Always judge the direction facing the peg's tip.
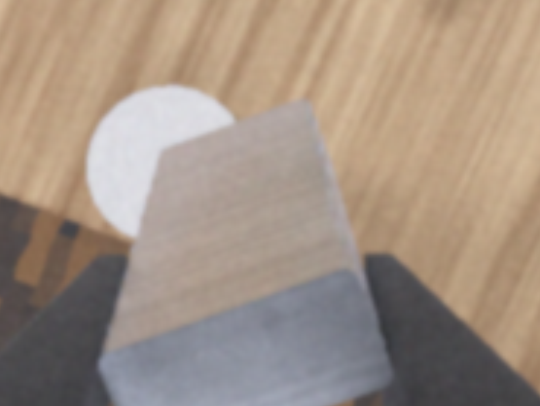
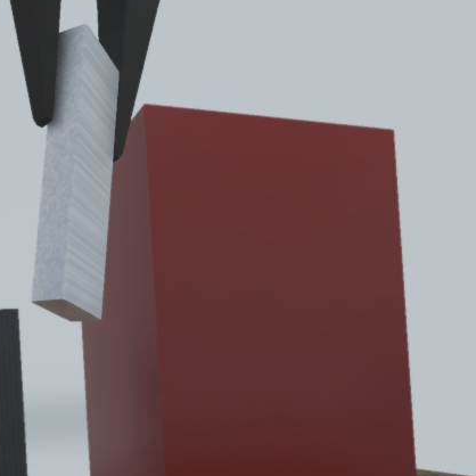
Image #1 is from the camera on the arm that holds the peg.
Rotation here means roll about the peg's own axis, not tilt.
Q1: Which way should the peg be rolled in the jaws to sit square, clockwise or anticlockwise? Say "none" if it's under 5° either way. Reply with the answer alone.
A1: Anticlockwise
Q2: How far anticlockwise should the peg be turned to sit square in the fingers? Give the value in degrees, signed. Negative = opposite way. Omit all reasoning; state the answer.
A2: 20
